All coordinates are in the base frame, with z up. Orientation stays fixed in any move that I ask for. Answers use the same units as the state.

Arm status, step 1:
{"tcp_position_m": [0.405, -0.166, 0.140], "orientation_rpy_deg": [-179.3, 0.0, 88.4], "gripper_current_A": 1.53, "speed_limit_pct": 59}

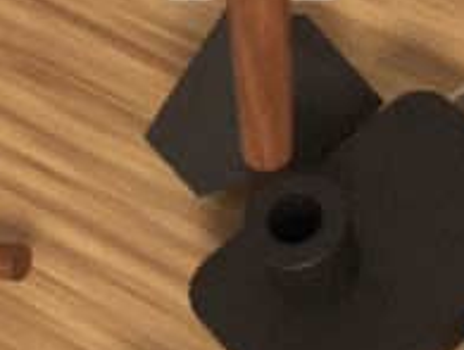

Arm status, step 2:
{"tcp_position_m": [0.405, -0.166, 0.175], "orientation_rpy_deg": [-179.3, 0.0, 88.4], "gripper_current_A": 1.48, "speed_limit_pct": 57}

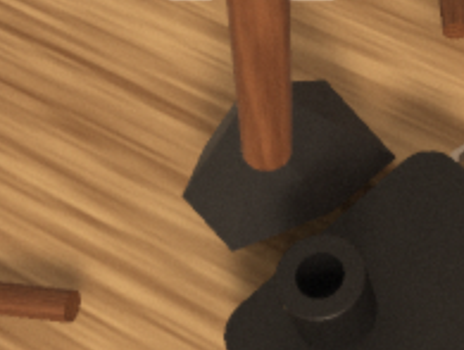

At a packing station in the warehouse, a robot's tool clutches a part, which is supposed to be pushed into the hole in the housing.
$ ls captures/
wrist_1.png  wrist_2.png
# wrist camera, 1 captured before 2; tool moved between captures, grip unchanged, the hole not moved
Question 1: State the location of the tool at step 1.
[0.405, -0.166, 0.140]
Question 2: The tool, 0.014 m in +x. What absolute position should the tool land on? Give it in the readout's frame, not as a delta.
[0.419, -0.166, 0.175]
